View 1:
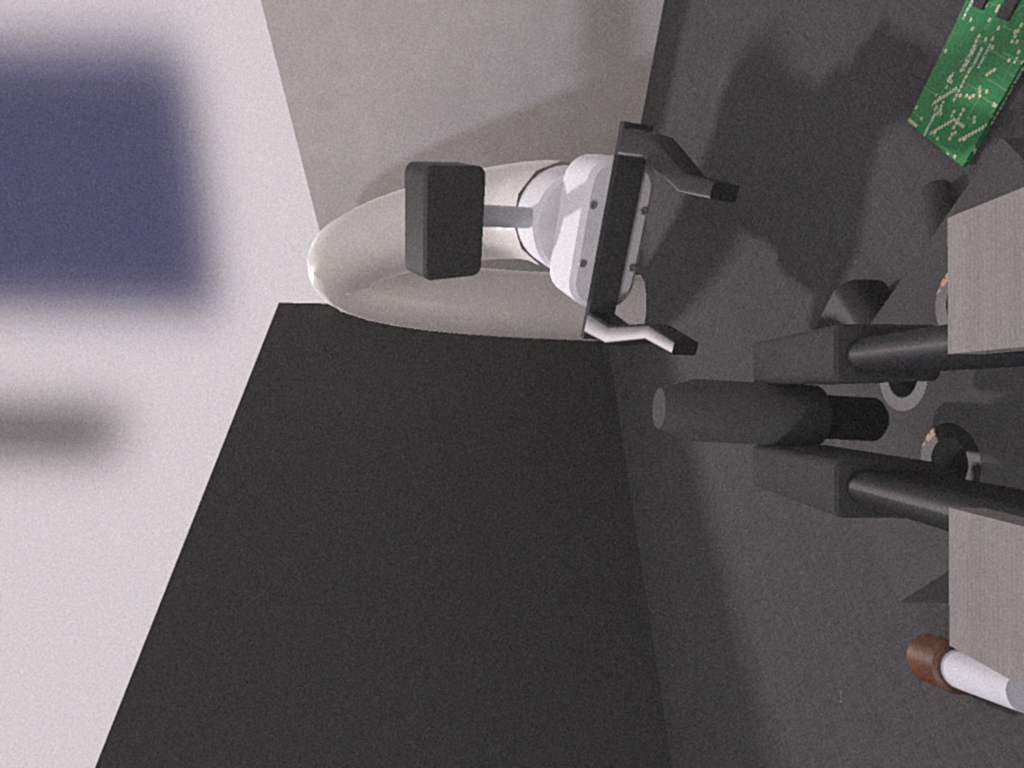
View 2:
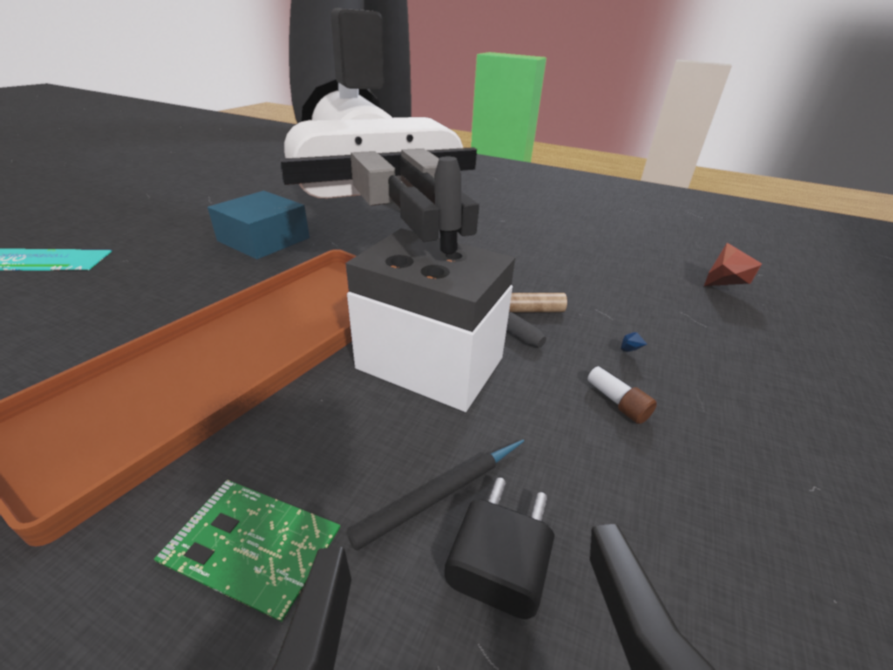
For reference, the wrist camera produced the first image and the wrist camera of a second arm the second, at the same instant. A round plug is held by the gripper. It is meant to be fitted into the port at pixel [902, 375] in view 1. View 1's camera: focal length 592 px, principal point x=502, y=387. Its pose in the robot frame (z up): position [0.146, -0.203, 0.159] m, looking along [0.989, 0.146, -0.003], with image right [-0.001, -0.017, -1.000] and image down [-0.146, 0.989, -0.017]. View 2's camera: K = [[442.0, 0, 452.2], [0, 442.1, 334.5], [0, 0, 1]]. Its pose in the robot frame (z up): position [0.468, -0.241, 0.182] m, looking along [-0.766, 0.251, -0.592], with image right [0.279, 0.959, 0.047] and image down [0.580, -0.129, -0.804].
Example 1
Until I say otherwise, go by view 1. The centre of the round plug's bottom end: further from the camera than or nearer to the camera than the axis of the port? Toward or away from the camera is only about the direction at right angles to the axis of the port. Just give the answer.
Nearer
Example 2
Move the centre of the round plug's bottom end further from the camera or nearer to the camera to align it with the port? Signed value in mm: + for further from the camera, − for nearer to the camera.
4
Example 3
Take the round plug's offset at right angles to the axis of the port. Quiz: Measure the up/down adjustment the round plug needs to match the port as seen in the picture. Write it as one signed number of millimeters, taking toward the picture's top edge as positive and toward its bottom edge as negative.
+9 mm
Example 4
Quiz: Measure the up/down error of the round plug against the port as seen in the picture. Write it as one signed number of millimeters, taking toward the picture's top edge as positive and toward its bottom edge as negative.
-9 mm
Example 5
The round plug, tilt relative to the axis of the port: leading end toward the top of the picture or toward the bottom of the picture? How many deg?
Down, 2°
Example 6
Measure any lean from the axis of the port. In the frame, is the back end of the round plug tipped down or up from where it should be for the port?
up
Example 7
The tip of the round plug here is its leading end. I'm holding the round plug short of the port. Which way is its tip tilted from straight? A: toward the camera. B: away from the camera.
B
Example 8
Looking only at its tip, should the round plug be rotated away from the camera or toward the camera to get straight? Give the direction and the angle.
Toward the camera, 3°
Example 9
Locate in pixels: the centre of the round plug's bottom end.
x=878, y=419
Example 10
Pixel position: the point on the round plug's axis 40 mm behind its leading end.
x=688, y=409
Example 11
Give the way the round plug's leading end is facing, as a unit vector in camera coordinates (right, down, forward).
[1.00, 0.05, 0.05]
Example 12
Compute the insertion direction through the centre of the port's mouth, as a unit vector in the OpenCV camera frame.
[1.00, 0.02, 0.00]
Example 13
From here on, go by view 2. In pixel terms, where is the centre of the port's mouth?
x=435, y=271
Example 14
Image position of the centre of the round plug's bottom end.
x=448, y=251
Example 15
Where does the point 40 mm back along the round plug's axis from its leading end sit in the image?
x=447, y=172
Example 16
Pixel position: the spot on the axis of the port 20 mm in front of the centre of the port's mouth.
x=436, y=235
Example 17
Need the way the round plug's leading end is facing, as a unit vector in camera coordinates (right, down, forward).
[0.01, 0.82, 0.57]
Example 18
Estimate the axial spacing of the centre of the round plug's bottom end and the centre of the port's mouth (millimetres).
8 mm
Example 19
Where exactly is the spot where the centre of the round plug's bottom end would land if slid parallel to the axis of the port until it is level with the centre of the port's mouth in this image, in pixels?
x=448, y=265
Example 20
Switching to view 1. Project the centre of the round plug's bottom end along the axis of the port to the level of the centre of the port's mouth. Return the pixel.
x=915, y=420
